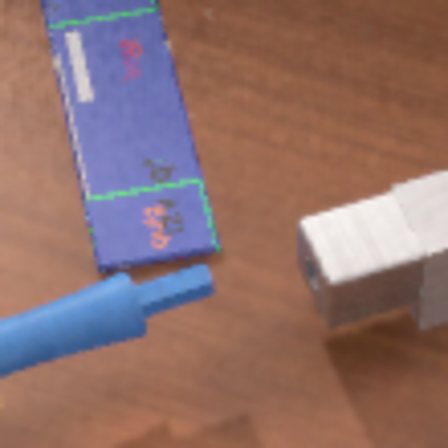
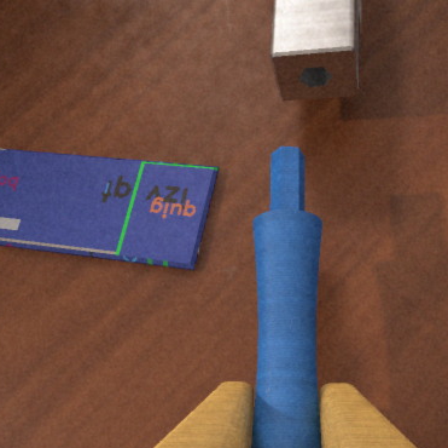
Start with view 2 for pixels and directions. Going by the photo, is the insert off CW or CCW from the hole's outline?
It's off 16° CW.

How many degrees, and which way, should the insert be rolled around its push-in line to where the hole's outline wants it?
16° counterclockwise.

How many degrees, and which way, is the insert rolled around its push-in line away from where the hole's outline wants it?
16° clockwise.

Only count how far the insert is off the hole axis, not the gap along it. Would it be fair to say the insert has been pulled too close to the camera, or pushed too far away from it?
pulled

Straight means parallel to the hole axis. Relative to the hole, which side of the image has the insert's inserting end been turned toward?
Left

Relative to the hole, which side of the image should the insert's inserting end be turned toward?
Right

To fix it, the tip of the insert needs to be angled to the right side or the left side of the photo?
It needs to be angled to the right side.

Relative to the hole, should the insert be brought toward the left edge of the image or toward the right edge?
It should be brought toward the right edge.

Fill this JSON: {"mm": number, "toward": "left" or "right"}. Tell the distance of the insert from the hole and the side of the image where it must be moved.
{"mm": 3.5, "toward": "right"}

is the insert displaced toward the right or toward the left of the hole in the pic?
toward the left
